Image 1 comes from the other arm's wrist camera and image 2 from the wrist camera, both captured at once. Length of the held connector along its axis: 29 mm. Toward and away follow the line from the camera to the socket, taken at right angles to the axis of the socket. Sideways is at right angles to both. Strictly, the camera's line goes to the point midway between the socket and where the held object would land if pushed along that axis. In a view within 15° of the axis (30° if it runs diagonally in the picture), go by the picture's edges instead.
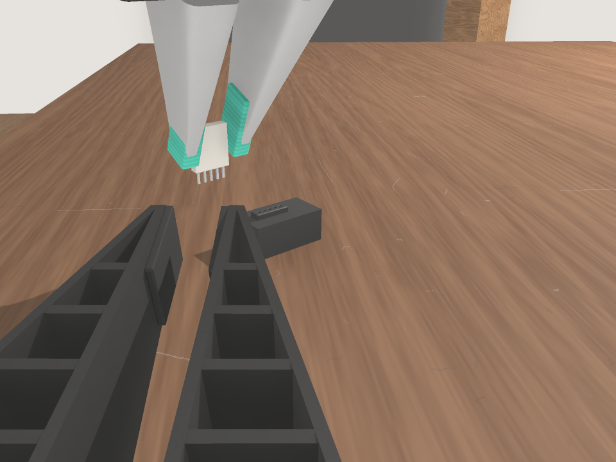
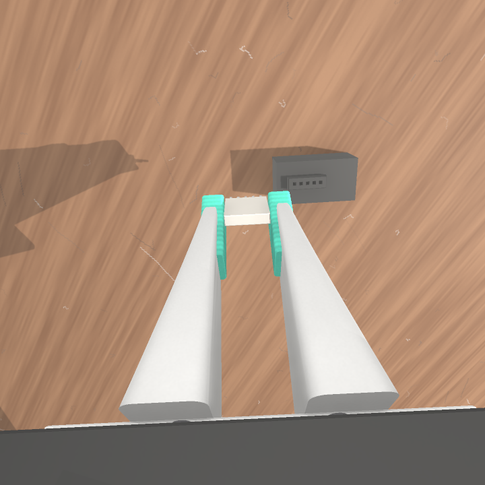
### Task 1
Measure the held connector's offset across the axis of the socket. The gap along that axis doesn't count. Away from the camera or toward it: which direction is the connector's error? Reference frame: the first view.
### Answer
Toward the camera.
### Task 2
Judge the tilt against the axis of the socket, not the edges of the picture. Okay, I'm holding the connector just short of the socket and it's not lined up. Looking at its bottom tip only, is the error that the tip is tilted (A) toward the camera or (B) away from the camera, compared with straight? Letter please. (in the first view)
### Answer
B
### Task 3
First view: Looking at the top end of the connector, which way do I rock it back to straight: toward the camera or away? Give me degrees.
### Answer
Away from the camera, 3.1°
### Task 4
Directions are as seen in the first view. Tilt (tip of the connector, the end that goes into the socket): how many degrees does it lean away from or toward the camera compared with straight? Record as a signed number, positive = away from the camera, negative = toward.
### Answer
3.1°
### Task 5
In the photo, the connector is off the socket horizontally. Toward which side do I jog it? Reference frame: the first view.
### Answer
The right side
